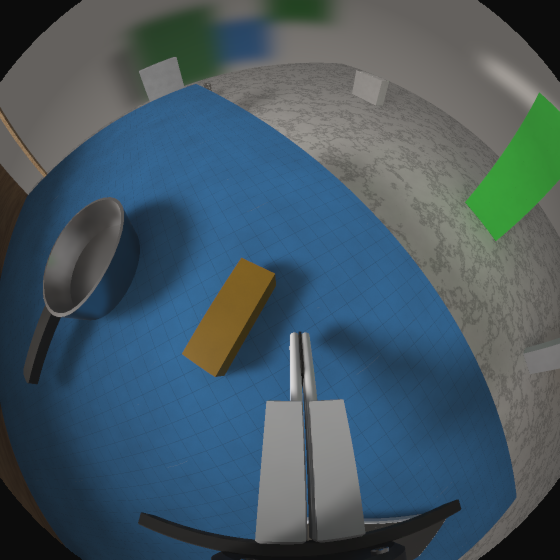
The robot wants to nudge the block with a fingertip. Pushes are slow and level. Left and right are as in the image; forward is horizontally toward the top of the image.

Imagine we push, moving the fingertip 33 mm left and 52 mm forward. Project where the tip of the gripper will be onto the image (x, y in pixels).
(251, 267)

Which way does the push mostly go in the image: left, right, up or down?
up

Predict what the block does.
It slides, and turns counterclockwise by about 25° (seen from above).

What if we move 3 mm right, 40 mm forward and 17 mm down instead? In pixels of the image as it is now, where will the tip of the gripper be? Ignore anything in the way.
(300, 291)

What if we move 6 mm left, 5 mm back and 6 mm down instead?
(289, 348)

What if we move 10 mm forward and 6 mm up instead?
(299, 322)

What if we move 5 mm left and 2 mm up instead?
(292, 339)

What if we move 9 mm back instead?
(299, 353)
